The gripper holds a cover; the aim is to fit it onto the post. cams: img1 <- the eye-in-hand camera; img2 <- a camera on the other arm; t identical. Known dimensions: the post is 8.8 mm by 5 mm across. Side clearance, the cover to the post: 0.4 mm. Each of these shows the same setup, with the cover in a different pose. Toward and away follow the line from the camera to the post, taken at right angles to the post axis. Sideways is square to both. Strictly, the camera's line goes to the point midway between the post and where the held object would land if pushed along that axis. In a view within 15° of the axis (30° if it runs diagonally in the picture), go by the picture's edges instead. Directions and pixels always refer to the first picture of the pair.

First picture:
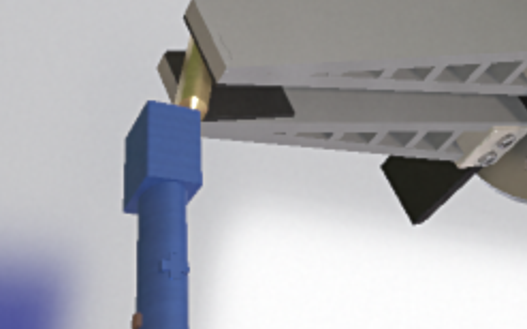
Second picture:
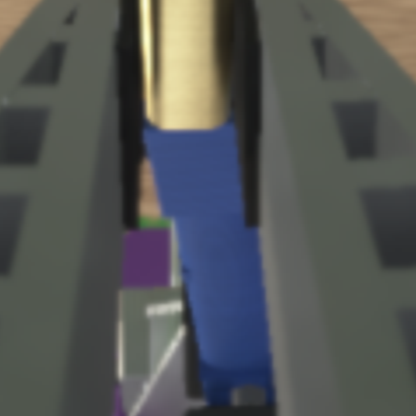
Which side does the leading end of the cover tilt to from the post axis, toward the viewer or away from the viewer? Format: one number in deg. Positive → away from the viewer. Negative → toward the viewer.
-9
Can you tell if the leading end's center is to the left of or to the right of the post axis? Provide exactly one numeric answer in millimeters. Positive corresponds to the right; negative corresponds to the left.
-4.2
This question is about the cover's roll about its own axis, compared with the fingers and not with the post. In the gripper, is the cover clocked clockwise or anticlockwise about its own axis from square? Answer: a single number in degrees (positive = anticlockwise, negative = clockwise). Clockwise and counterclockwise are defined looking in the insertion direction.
-1
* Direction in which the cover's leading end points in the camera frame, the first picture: [-0.13, -0.84, 0.53]

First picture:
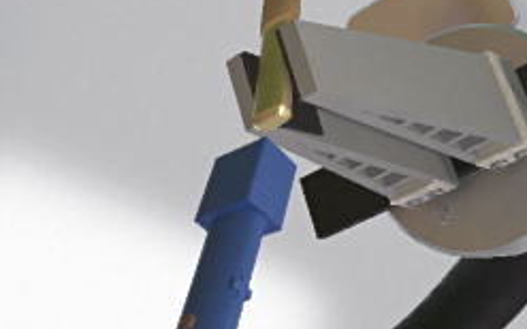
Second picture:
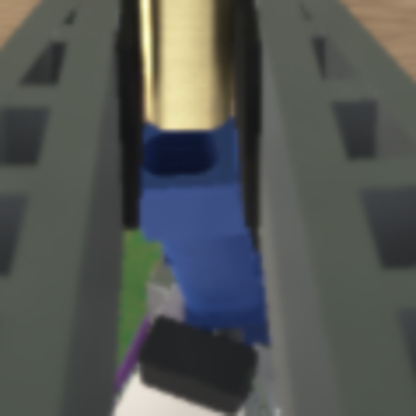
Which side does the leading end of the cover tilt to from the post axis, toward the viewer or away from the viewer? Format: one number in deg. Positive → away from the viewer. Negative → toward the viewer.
-2
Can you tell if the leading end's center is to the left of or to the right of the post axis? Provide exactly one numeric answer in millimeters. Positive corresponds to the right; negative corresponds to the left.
-2.1
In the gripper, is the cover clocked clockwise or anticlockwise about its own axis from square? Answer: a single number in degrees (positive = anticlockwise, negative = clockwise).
-23
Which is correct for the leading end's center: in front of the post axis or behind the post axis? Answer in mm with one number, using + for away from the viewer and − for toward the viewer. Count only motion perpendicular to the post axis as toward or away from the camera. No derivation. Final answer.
-3.6
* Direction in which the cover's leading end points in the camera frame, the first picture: [0.15, -0.72, 0.68]

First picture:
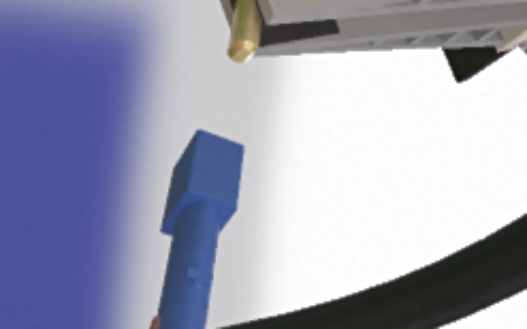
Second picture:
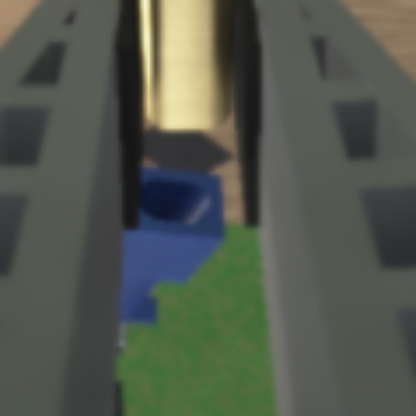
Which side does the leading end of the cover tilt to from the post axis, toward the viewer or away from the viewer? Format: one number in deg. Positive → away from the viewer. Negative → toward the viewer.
20
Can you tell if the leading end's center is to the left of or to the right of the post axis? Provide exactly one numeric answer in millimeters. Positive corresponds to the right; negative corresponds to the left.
-2.6
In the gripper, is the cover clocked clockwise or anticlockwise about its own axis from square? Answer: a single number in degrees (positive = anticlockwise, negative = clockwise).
0
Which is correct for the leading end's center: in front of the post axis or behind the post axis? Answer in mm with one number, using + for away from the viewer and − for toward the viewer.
-2.6
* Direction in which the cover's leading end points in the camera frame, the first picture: [0.00, -0.72, 0.69]

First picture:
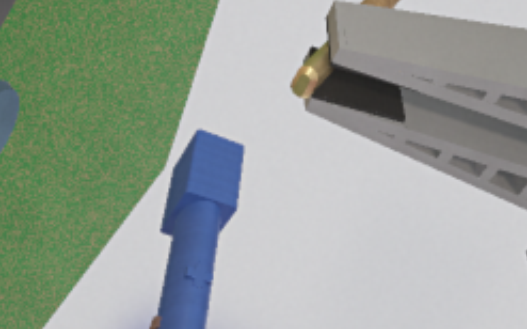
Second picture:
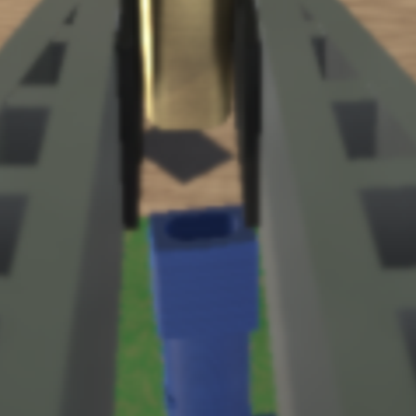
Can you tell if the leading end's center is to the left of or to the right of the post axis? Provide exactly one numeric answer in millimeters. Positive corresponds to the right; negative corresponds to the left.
-3.2
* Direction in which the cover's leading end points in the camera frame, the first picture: [0.00, -0.72, 0.69]

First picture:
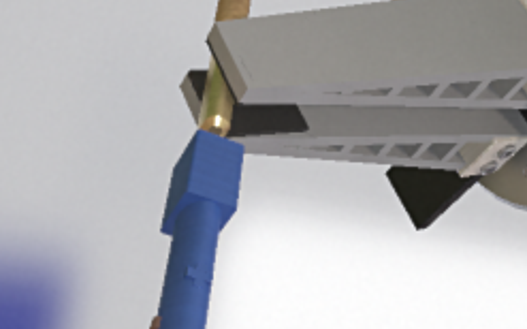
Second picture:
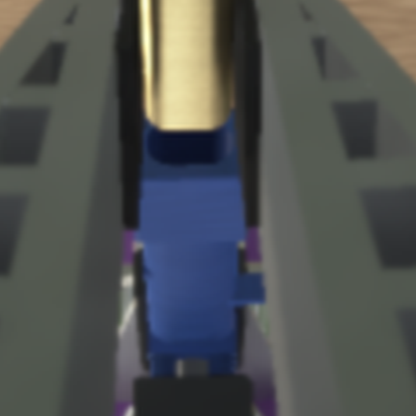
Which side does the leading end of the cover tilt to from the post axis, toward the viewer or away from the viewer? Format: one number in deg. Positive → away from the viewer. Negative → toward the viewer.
0
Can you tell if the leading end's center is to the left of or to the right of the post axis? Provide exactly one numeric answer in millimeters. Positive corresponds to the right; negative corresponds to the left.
0.0
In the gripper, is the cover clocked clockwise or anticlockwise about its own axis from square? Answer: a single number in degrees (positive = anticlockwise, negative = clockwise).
0
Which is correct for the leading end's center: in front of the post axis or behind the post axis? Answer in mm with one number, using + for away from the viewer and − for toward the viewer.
0.0
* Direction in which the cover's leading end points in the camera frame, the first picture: [0.00, -0.72, 0.69]
